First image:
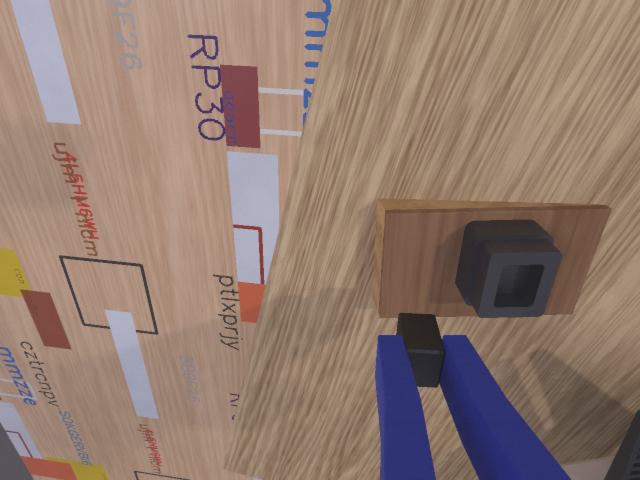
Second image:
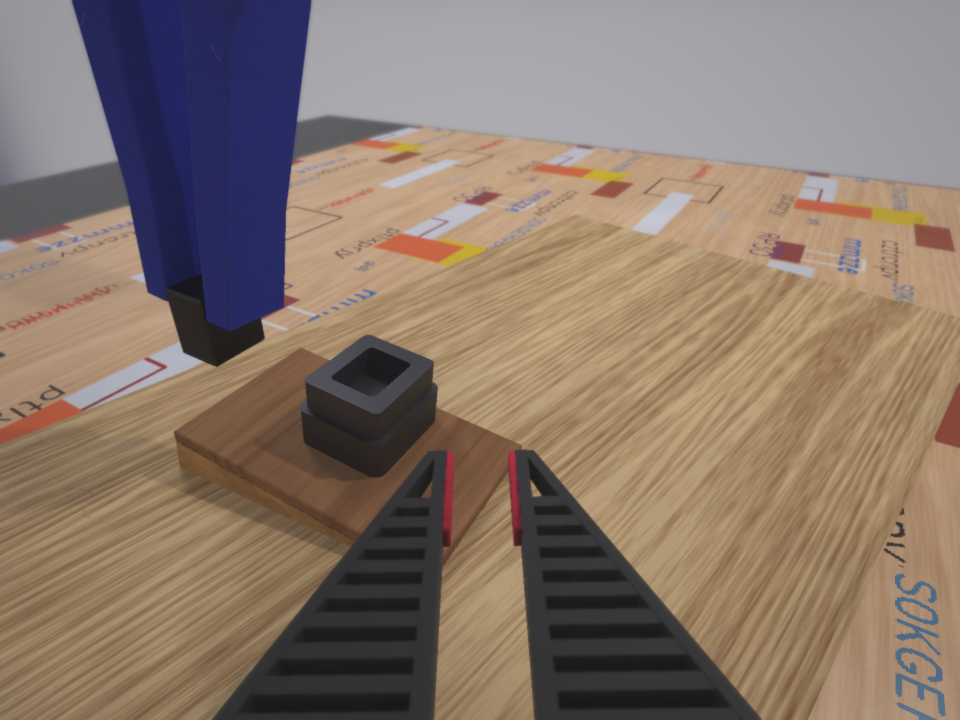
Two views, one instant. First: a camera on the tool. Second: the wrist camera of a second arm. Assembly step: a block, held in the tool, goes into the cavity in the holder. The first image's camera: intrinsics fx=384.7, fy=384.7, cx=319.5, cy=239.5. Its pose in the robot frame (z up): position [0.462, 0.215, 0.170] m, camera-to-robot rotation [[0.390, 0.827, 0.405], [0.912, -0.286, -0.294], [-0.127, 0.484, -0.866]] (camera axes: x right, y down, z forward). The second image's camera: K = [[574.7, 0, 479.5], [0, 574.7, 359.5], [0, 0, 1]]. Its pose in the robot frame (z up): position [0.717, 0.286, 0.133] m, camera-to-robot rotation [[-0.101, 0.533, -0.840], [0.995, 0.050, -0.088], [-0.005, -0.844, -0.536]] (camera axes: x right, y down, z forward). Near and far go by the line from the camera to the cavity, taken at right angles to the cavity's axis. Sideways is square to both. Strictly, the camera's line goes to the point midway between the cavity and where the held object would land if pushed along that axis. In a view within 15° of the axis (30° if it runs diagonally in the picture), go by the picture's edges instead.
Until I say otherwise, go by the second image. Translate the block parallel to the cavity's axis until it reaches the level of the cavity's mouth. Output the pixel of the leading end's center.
(226, 354)
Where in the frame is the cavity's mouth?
(371, 370)
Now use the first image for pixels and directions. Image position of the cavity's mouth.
(518, 286)
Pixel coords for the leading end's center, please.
(414, 329)
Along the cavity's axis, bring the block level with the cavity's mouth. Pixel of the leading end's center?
(412, 325)
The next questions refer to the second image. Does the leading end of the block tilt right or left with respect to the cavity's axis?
right
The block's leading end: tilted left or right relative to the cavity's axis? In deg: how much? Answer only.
right, 3°
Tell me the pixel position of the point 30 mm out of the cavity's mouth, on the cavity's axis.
(372, 286)
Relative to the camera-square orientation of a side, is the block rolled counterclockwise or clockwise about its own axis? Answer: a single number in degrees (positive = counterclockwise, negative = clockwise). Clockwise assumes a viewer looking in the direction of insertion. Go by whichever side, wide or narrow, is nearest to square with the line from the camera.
35
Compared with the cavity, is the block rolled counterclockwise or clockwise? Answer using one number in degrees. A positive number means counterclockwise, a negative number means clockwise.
-1
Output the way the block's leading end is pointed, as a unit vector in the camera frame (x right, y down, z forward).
[-0.04, 0.83, 0.55]
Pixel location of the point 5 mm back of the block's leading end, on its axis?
(222, 333)
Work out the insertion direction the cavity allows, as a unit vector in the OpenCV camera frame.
[-0.11, 0.81, 0.58]
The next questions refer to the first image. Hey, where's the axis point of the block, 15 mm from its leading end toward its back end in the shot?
(419, 356)
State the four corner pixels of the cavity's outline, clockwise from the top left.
(503, 265), (545, 264), (532, 306), (492, 307)
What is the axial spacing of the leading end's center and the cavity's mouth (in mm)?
2.8 mm
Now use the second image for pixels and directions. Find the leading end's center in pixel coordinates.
(225, 347)
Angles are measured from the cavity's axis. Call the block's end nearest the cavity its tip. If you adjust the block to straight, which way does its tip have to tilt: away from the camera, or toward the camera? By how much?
Away from the camera, 3 degrees
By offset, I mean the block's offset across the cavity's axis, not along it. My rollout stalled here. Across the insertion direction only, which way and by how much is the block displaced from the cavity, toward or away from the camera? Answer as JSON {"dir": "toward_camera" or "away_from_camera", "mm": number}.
{"dir": "away_from_camera", "mm": 14.9}
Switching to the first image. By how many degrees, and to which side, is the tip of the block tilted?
4° to the right
